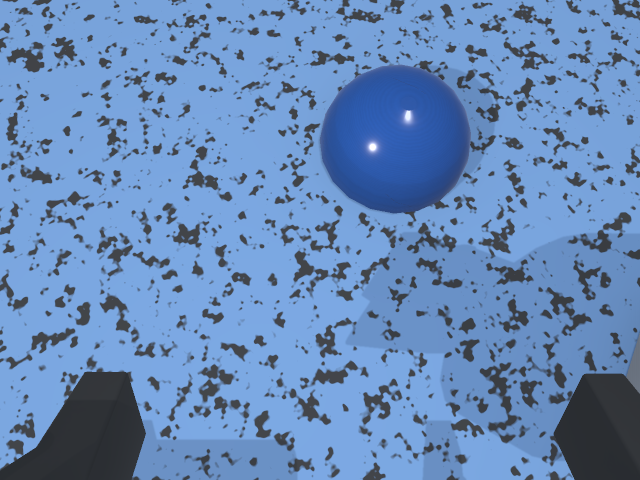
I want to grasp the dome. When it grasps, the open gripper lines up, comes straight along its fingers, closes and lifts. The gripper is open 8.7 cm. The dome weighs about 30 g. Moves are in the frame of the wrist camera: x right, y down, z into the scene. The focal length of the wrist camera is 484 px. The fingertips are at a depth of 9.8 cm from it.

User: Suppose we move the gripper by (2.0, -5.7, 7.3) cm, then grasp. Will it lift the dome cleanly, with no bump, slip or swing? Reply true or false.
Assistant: false
